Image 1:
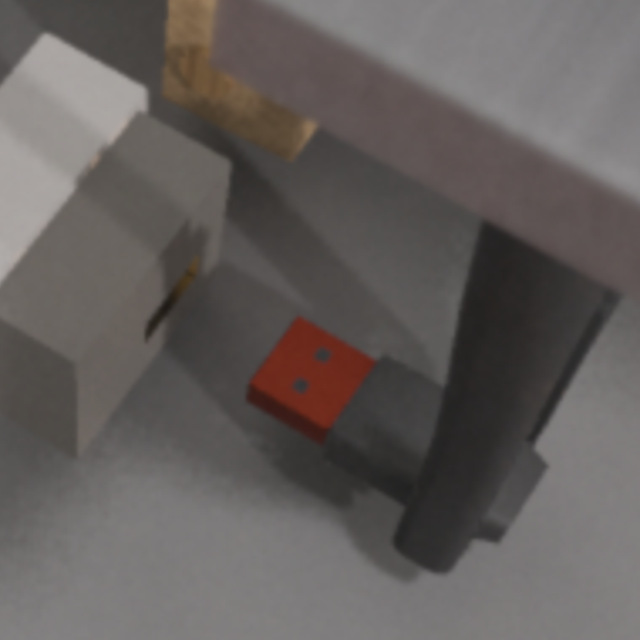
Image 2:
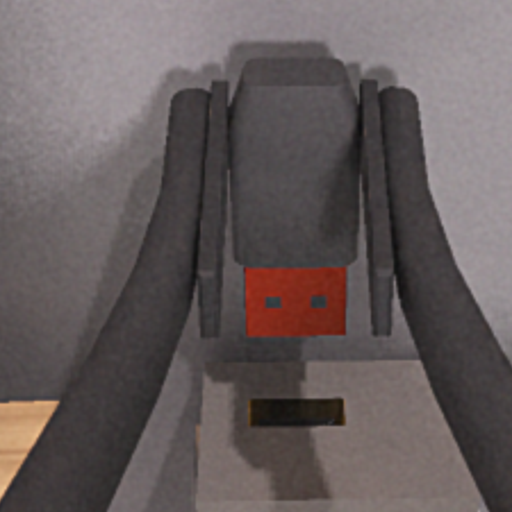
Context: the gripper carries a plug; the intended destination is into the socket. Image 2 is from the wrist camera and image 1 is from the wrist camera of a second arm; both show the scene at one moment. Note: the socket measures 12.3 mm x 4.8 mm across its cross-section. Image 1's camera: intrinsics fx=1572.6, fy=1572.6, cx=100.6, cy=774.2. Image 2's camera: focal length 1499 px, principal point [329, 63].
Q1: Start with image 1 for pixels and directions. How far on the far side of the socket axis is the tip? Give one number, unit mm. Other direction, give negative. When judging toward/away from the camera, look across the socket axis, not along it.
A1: 0.0
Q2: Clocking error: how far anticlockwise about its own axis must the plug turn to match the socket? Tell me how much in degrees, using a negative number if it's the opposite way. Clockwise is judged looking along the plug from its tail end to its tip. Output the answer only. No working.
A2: 0
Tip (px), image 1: [271, 357]
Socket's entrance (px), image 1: [171, 299]
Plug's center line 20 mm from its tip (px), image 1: [406, 436]
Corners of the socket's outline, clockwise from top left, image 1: [198, 254], [196, 276], [144, 344], [146, 323]
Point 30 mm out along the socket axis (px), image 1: [371, 416]
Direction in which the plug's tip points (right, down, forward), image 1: [-0.83, -0.53, 0.15]
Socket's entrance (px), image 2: [296, 412]
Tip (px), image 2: [295, 324]
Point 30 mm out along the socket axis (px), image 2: [295, 229]
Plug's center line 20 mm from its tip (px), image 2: [295, 195]
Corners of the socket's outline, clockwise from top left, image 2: [248, 399], [344, 398], [345, 426], [247, 427]
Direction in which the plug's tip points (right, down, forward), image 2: [-0.01, 0.84, 0.55]
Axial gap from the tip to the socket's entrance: 15.1 mm
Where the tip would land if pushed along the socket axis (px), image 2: [296, 412]
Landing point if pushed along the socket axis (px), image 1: [171, 299]
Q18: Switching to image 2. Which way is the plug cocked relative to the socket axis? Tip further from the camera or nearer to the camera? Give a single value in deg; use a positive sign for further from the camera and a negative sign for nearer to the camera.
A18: 0
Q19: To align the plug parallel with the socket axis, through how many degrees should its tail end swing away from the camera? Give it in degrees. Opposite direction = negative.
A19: 0
